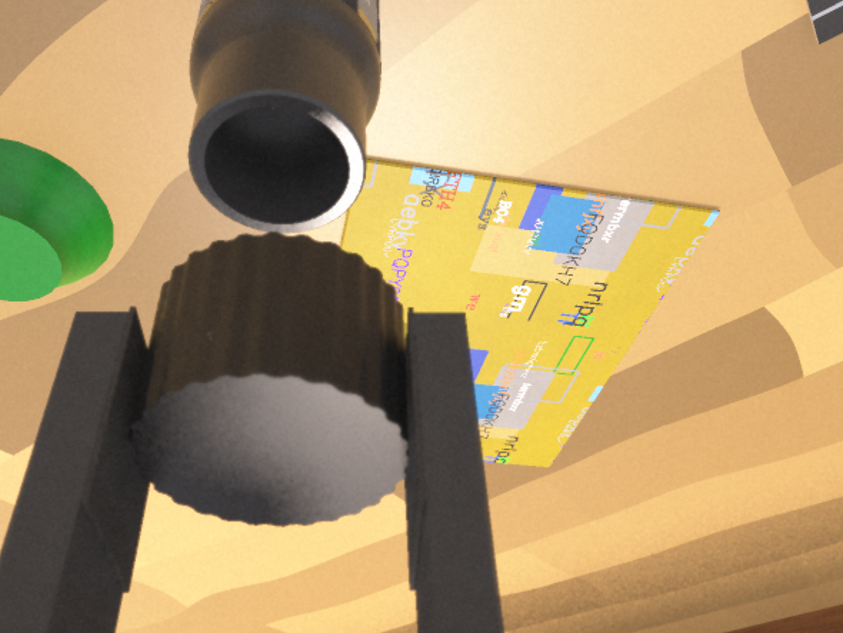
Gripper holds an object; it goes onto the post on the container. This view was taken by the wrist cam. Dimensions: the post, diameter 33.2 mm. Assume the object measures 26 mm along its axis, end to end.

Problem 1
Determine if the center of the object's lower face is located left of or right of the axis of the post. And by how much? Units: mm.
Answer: right, 3 mm
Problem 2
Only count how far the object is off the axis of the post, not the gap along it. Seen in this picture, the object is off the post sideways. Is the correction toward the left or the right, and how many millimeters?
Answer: Toward the left, 3 mm
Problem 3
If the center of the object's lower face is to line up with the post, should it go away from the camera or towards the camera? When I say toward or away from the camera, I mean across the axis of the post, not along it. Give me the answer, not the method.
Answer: towards
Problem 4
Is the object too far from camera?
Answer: Yes
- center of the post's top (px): [277, 169]
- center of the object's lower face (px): [282, 323]
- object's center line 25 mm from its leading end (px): [271, 453]
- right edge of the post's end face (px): [361, 179]
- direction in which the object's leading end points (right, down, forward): [-0.01, -0.78, 0.62]
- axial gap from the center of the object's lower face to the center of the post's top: 36 mm
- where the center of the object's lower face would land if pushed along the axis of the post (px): [293, 179]
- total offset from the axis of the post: 4 mm
